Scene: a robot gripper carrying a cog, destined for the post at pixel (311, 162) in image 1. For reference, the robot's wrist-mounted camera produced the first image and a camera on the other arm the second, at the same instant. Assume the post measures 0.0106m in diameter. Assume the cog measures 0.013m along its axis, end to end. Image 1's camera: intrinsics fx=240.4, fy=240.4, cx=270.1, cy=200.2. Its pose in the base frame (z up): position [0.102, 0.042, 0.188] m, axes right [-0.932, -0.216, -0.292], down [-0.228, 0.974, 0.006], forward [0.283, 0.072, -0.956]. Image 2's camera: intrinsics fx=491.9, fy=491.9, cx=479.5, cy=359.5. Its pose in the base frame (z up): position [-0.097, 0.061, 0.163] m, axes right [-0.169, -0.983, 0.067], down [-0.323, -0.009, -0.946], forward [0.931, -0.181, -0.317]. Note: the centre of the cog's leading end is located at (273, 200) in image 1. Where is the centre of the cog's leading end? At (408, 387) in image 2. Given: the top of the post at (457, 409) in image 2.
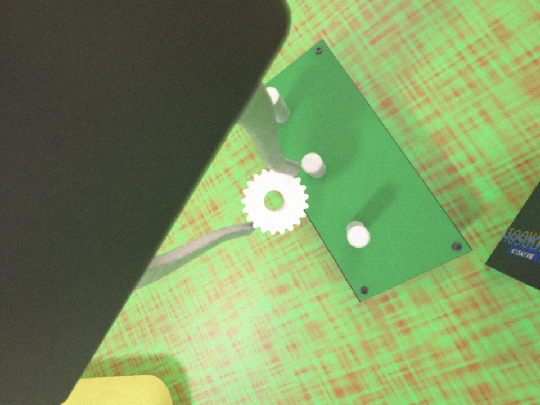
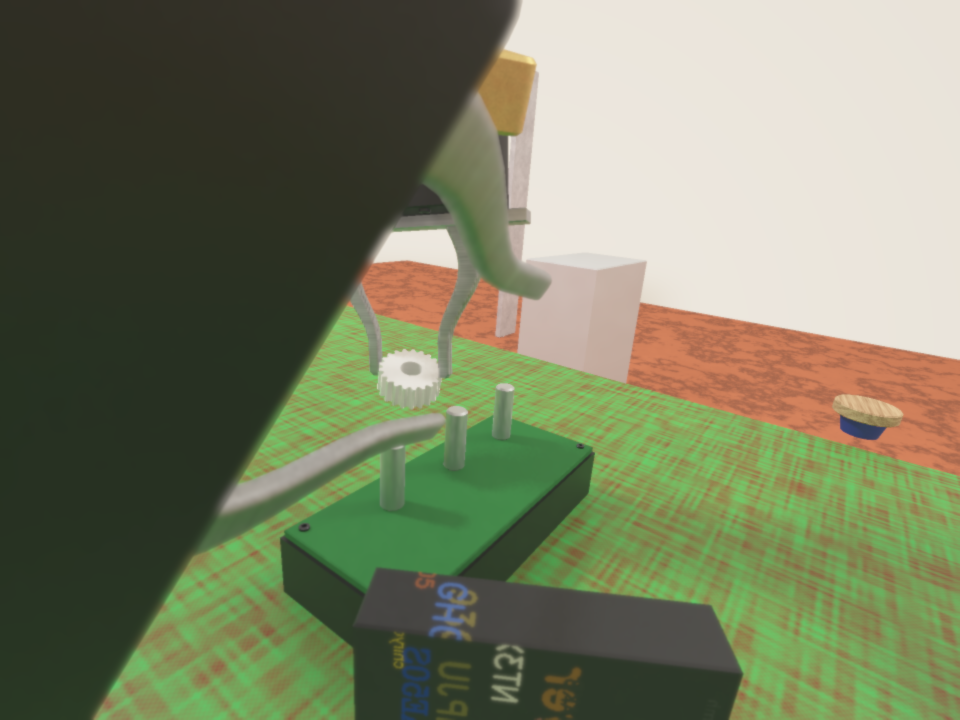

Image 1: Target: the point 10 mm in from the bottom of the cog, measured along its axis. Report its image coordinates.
(274, 200)
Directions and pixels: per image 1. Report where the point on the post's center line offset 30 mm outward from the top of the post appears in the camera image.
(301, 152)
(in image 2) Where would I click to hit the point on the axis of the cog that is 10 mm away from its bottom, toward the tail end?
(410, 372)
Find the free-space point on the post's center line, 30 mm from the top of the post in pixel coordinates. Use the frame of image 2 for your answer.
(460, 351)
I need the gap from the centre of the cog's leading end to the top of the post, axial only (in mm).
6 mm
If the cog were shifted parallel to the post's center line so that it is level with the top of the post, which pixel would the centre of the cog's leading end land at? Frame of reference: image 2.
(408, 398)
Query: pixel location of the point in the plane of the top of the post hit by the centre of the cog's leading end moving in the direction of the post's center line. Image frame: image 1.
(276, 200)
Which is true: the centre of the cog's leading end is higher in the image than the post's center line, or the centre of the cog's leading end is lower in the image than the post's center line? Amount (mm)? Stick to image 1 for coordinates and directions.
Lower, 20 mm
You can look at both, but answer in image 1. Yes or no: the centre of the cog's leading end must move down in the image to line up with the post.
No
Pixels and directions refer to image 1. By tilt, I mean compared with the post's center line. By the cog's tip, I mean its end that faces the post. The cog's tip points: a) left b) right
a
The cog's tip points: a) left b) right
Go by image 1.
a
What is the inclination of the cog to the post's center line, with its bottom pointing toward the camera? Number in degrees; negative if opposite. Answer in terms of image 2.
-19
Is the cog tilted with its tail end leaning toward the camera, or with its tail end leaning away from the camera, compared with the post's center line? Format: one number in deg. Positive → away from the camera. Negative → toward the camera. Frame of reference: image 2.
-19
